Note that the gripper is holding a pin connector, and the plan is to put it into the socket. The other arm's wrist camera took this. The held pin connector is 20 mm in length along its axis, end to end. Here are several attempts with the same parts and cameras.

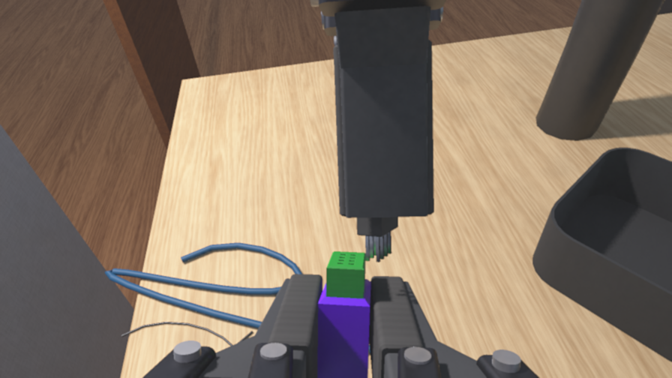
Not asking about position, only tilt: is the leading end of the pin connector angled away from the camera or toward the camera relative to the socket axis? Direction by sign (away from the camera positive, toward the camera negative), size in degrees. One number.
0

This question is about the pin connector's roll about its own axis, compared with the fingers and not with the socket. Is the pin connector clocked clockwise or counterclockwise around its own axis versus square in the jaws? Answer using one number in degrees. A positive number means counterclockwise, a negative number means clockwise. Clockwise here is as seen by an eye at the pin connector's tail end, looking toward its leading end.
-21

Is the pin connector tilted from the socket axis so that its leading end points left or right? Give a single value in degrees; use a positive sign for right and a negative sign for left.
3

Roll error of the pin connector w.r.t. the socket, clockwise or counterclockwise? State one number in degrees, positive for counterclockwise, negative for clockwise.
-21

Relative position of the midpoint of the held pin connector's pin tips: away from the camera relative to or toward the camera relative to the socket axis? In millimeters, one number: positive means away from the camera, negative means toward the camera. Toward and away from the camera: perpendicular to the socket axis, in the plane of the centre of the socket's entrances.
-0.4
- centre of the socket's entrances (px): (347, 258)
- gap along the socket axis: 0.8 mm

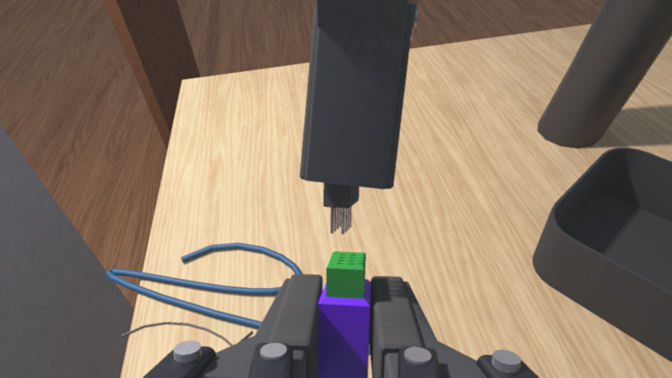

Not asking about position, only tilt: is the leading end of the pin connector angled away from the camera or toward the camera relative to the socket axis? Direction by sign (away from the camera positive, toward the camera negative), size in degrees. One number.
0

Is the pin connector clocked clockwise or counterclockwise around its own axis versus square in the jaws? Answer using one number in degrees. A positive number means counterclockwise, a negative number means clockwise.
-8

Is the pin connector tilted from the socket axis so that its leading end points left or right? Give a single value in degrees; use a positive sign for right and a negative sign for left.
0

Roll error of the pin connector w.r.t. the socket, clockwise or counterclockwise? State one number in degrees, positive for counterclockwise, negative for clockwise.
-8

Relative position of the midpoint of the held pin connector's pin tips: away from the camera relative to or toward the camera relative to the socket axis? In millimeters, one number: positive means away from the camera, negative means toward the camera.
-1.1
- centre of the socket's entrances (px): (347, 258)
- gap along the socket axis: 7.2 mm

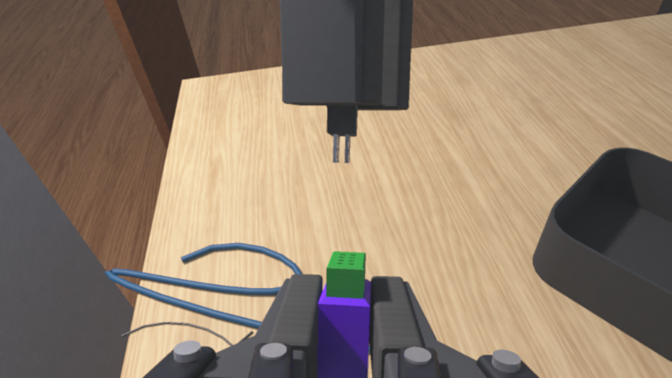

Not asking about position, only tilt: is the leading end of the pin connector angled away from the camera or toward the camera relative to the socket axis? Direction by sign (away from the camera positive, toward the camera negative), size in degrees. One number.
-3

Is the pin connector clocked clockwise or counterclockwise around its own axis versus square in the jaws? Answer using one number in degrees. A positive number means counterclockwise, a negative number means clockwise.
20

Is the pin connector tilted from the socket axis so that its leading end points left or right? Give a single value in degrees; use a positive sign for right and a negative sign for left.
0

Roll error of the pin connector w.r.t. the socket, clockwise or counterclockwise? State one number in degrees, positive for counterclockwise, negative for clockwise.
1

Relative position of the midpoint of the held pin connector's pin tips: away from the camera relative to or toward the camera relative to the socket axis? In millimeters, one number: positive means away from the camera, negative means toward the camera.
-3.1
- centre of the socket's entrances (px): (347, 258)
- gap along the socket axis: 23.1 mm

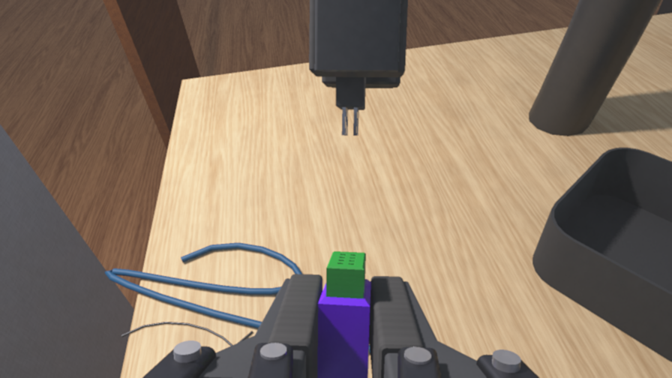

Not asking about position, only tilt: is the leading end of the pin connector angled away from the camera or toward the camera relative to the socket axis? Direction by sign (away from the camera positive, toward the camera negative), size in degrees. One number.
0

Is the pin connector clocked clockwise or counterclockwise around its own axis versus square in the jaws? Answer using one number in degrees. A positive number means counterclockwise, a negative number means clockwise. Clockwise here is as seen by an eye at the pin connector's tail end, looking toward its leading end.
0

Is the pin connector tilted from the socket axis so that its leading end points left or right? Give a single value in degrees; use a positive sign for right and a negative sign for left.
0

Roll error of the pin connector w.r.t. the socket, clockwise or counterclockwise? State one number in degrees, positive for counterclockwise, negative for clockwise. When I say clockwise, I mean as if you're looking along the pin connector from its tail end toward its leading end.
0

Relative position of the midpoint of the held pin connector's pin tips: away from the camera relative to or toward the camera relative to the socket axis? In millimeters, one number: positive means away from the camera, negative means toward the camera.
0.0
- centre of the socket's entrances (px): (347, 258)
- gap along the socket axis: 29.3 mm

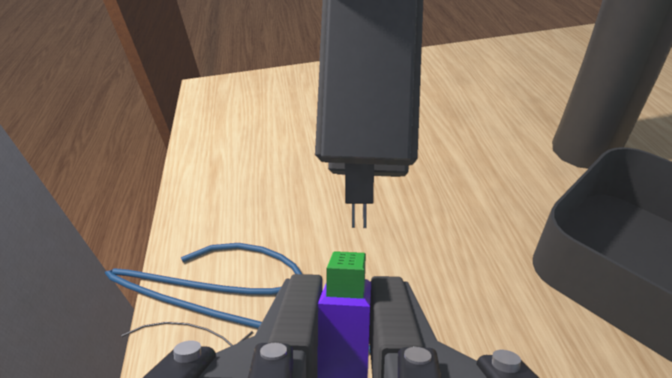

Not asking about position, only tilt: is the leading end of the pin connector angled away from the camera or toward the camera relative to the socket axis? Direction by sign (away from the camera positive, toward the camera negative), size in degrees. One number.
13

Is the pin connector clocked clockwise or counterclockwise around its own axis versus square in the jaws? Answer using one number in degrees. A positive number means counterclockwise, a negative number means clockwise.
3

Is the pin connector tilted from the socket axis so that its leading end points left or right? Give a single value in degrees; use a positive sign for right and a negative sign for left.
1

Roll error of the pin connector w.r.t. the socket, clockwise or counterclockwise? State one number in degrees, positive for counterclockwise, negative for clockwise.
4

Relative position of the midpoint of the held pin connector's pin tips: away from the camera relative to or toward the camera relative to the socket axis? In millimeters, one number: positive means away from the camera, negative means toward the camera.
-3.0
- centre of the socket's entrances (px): (347, 258)
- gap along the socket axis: 10.0 mm

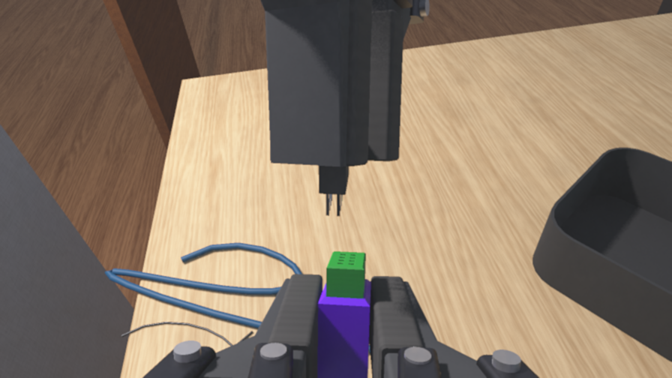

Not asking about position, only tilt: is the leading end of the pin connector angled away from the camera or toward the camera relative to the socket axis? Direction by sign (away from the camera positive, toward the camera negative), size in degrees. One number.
19

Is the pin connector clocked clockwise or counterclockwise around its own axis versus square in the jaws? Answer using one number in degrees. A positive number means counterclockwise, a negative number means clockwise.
21

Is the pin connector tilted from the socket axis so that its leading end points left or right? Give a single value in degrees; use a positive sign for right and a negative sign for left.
1

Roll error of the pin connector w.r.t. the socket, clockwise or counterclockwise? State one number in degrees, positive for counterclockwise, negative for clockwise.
1

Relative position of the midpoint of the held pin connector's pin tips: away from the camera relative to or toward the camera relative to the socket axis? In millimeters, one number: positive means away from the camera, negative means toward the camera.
2.7
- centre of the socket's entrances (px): (347, 258)
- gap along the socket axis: 11.9 mm

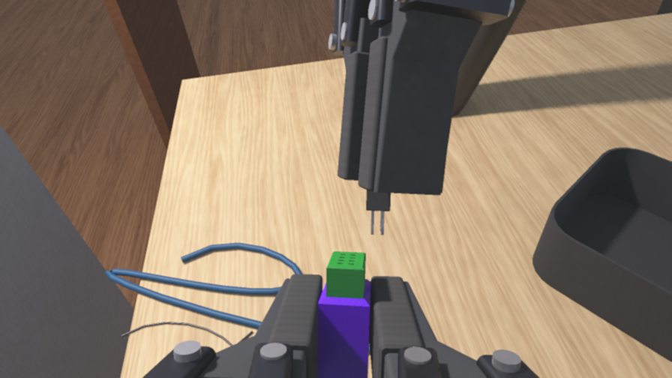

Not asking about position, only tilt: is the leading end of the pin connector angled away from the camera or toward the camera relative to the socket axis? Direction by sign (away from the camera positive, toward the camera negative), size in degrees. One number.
-3

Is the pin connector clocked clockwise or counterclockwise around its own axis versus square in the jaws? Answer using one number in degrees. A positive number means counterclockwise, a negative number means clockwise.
-19

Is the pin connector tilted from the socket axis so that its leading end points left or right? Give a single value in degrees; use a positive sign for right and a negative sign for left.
0

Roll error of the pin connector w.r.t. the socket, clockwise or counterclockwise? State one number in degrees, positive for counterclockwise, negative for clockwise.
1

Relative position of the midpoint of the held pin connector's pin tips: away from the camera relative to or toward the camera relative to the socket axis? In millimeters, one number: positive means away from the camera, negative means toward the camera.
11.2
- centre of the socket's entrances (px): (347, 258)
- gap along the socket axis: 4.3 mm

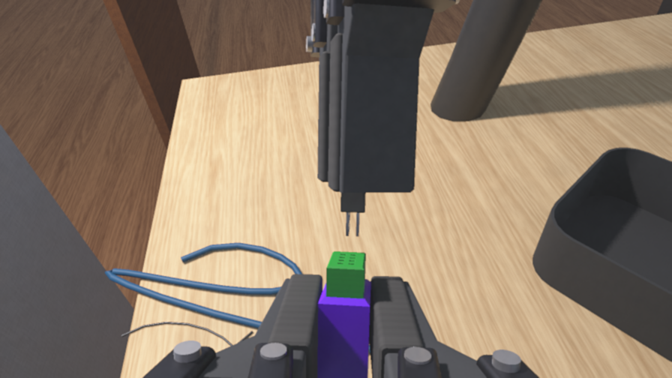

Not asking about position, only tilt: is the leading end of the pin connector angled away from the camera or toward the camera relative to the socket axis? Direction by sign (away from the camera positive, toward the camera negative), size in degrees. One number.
0

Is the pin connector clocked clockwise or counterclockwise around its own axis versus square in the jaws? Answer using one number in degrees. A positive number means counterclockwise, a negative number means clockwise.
-13

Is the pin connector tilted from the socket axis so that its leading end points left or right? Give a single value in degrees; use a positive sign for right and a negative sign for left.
0

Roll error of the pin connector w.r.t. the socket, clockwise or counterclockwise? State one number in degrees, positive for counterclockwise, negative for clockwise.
2

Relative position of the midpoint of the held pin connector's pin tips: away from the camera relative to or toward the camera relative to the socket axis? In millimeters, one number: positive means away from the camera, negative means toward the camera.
9.0
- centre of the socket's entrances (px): (347, 258)
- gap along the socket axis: 4.4 mm
